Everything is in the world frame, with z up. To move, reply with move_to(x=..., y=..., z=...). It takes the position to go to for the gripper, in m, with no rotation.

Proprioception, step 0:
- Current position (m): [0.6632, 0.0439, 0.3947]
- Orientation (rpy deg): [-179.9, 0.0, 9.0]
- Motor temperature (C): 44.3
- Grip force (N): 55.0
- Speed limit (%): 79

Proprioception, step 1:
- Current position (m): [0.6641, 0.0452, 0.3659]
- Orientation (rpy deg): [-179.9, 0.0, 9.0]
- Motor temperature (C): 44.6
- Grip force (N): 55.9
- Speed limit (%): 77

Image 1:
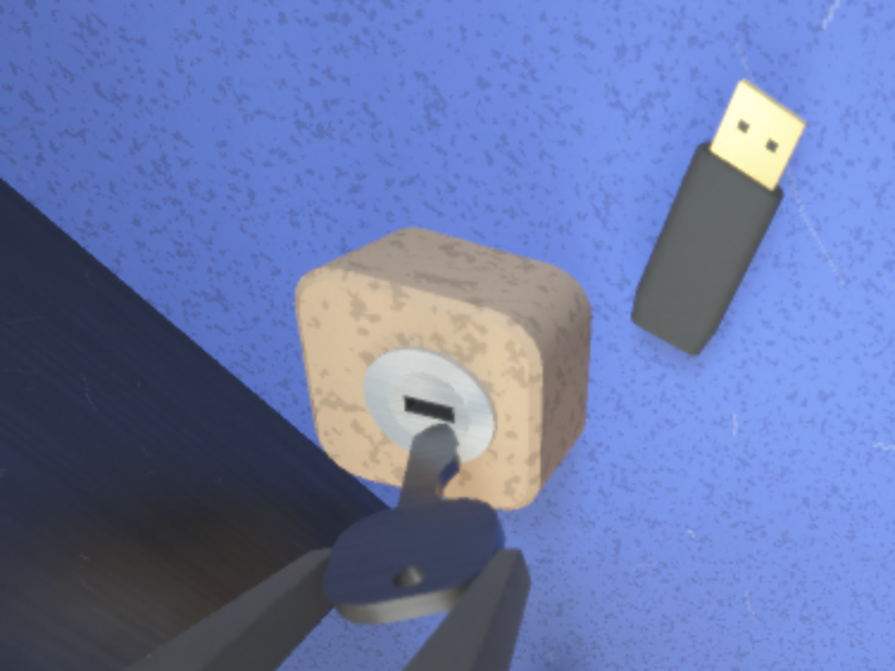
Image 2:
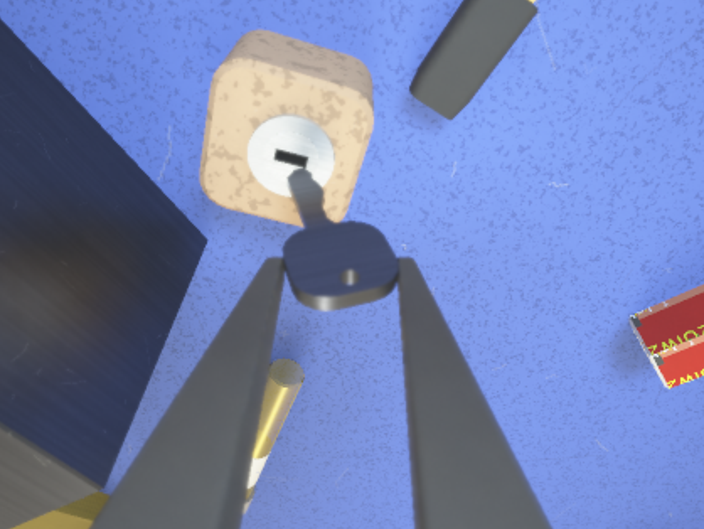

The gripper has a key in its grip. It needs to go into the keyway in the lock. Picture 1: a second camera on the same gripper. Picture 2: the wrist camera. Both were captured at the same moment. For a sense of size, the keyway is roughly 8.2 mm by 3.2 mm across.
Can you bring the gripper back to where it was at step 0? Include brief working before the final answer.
Now at [0.6641, 0.0452, 0.3659]
Move by [-0.0009, -0.0013, 0.0288]
x: 0.6641 - 0.0009 = 0.6632
y: 0.0452 - 0.0013 = 0.0439
z: 0.3659 + 0.0288 = 0.3947
Answer: move_to(x=0.6632, y=0.0439, z=0.3947)
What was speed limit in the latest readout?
77%
